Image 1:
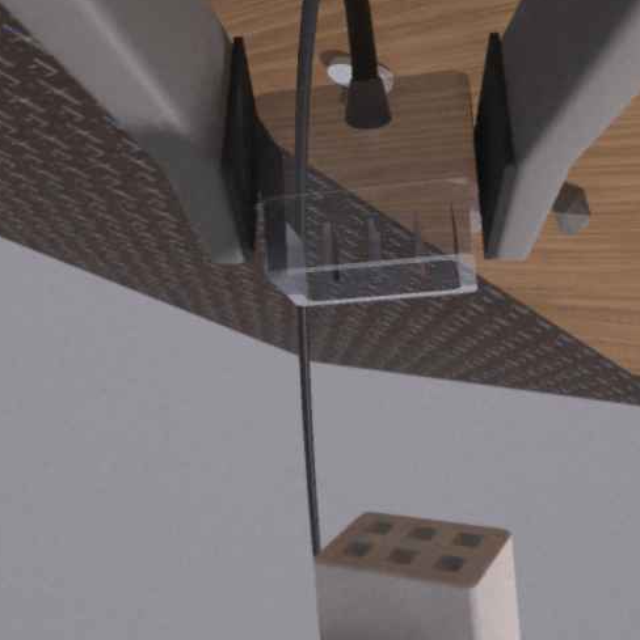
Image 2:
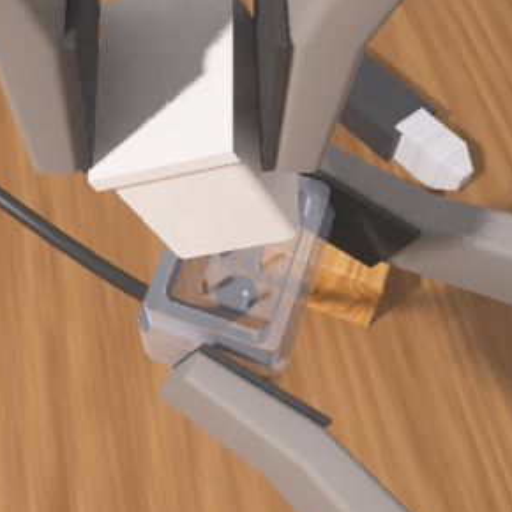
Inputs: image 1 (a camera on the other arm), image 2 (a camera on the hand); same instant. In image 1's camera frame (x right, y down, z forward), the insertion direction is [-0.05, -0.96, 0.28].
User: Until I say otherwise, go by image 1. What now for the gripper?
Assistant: Swing the held part's tail end 2.4° to the left and 24.0° nearer to the camera, pivoting on its leading end. Roll it 20.4° clockwise, as seen from its tail end. Move the held part 2.6 mm to the left. Then guide it straight in.
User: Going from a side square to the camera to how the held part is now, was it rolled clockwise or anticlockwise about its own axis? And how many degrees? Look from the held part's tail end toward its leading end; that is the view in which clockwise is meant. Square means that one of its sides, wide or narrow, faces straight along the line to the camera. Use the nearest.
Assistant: 27.0° anticlockwise
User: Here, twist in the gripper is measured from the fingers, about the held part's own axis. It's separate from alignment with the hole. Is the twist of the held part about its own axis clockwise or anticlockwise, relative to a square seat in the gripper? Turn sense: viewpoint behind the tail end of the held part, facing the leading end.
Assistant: Clockwise
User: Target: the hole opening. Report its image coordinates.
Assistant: [377, 282]
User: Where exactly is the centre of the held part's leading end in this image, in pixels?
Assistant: [412, 544]
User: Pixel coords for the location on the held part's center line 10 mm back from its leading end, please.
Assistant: [420, 620]
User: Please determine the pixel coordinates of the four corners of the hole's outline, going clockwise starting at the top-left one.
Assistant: [283, 274], [455, 259], [461, 289], [309, 302]
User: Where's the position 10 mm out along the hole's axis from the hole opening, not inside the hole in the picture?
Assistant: [381, 356]
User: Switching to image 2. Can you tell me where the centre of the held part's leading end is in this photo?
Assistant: [236, 167]
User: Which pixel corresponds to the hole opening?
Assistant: [239, 244]
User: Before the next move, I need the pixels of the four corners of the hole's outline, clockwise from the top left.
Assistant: [213, 161], [313, 193], [266, 333], [161, 297]
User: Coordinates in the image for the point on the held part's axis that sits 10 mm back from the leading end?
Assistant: [201, 122]
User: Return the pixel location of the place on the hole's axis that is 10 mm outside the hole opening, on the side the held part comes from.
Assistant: [240, 219]
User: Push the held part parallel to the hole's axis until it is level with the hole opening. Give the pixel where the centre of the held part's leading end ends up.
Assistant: [233, 261]
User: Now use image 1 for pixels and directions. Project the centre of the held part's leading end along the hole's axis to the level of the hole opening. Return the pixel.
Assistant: [396, 280]
